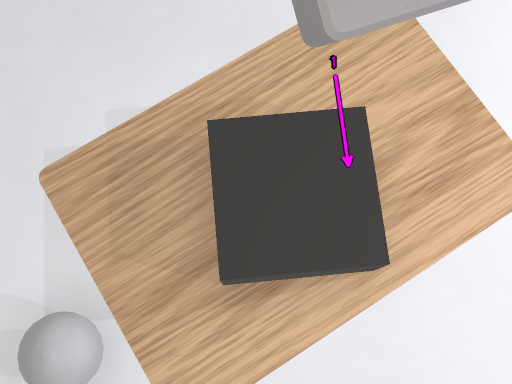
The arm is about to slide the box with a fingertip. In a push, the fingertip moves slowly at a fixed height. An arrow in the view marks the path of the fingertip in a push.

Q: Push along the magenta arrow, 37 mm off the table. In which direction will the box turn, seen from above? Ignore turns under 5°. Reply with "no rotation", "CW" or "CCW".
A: CW
